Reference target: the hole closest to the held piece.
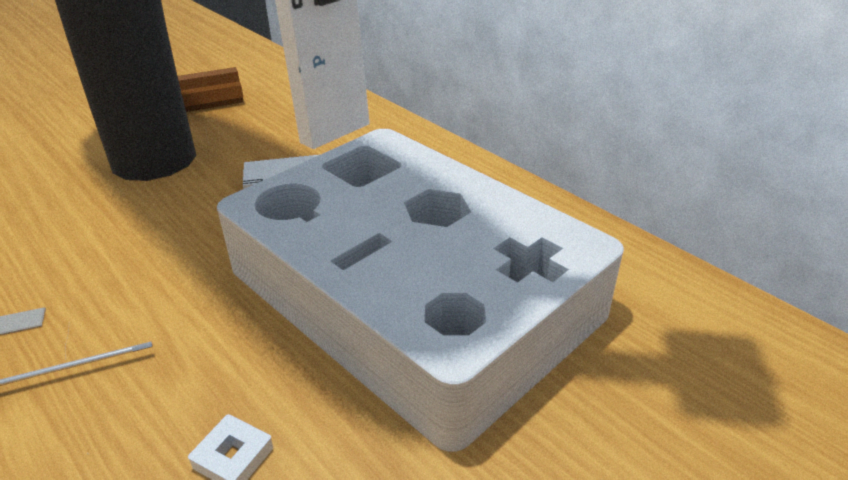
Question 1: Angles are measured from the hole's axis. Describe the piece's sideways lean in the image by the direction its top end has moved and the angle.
Left, 2°

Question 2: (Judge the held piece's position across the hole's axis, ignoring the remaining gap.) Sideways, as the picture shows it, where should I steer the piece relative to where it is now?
Further right

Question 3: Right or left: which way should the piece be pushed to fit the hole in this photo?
It should be pushed to the right.

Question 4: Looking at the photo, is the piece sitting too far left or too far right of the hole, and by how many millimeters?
Too far left, 7 mm

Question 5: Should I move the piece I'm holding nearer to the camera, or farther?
I should move it farther.

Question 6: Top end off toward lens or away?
away

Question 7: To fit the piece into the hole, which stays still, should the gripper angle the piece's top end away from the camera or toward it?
Angle the top end 2 degrees toward the camera.
